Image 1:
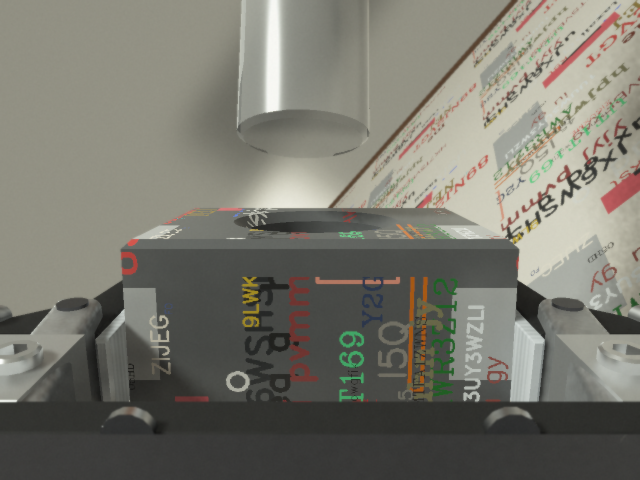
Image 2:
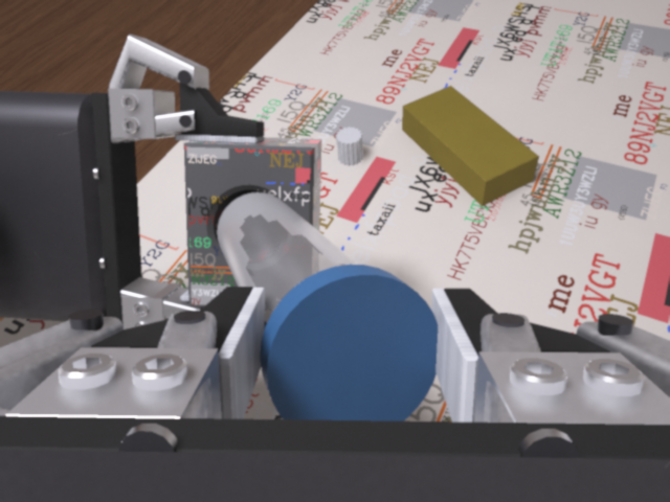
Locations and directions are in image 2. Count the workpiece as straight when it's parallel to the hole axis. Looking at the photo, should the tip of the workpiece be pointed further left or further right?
It should be pointed further right.
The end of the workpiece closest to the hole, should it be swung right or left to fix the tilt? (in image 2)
It should be swung right.
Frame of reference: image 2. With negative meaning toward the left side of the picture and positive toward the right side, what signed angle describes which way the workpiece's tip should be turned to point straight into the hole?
+19°
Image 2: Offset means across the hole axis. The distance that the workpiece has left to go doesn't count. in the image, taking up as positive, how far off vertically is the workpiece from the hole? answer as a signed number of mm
+2 mm
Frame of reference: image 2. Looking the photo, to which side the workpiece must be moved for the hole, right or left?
Left
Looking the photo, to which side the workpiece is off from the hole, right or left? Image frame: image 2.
Right
